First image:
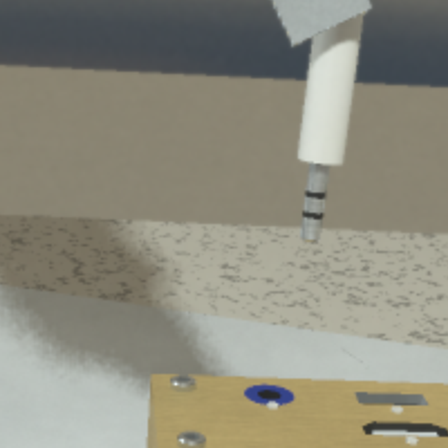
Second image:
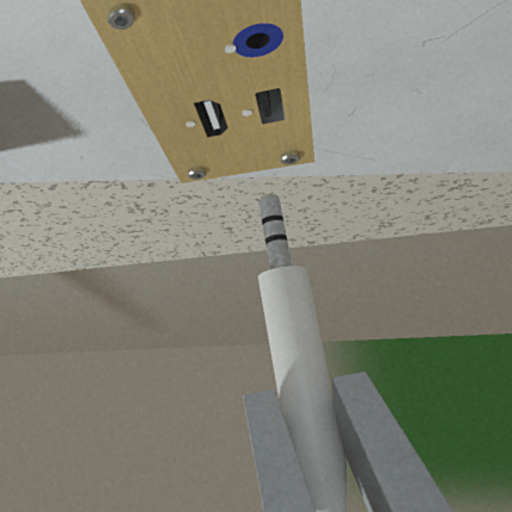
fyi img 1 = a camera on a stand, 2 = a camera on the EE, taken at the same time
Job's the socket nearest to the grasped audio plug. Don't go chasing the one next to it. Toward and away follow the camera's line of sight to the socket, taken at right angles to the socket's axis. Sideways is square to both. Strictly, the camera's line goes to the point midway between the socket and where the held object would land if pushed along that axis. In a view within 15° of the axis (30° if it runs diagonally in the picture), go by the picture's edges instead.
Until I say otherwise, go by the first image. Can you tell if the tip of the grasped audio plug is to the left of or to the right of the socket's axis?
Right
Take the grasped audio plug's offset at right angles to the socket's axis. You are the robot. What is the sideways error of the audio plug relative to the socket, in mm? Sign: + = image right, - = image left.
+4.5 mm
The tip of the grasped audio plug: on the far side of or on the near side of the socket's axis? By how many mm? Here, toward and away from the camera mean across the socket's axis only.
Near side, 0.2 mm
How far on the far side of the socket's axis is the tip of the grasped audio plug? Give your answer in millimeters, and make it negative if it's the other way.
-0.2
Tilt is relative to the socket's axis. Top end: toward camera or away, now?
away
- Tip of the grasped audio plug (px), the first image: (309, 240)
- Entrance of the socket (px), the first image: (269, 395)
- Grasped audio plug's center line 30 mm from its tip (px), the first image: (332, 65)
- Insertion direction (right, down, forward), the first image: [-0.06, 0.95, 0.32]
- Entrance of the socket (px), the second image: (257, 40)
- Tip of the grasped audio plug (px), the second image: (268, 196)
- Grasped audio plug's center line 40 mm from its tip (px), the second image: (313, 438)
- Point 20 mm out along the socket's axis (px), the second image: (266, 135)
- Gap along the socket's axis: 29.4 mm
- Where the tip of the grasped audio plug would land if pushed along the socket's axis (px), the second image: (255, 57)
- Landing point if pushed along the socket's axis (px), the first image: (294, 398)
